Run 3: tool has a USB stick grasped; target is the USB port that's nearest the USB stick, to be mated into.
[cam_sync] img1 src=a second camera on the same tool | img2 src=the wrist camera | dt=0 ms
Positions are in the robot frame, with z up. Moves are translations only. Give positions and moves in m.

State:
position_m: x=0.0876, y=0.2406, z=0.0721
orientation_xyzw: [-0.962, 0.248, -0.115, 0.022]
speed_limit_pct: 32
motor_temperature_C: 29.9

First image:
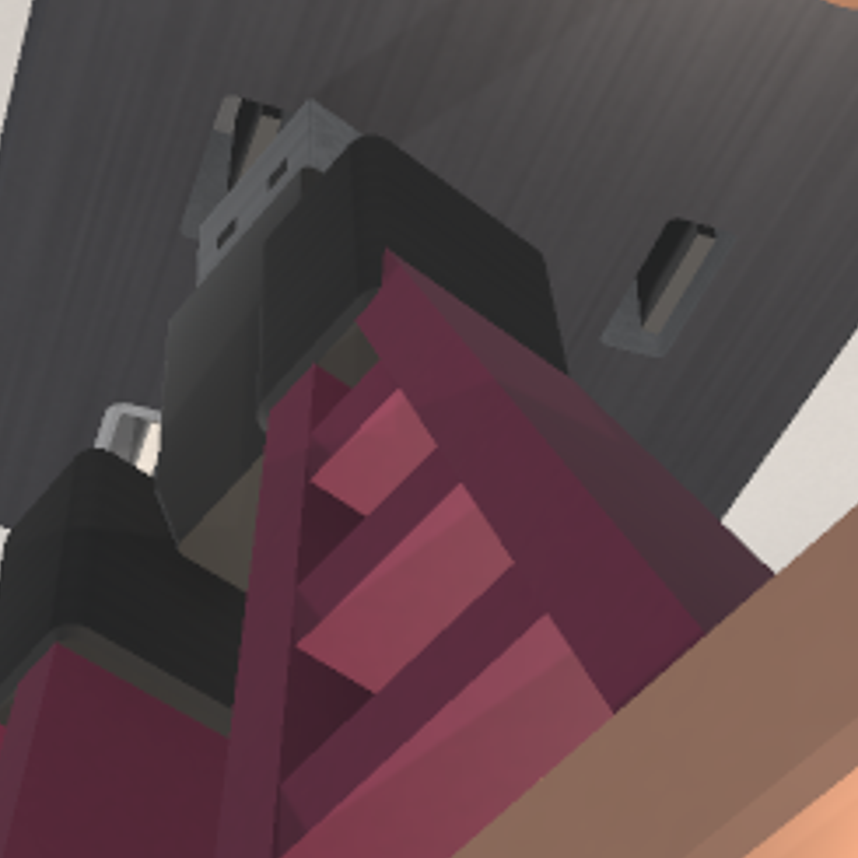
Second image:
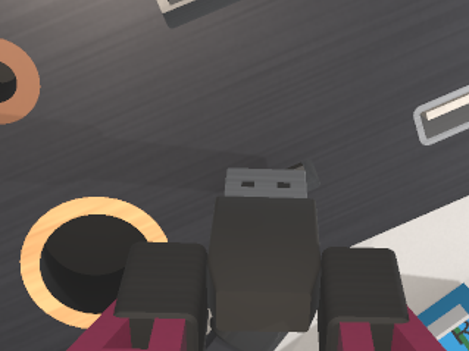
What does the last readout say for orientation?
[-0.962, 0.248, -0.115, 0.022]

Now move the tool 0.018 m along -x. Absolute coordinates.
x=0.0696, y=0.2406, z=0.0721

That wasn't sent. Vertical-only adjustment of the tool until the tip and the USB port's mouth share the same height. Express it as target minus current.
x=0.0000, y=0.0000, z=-0.0015
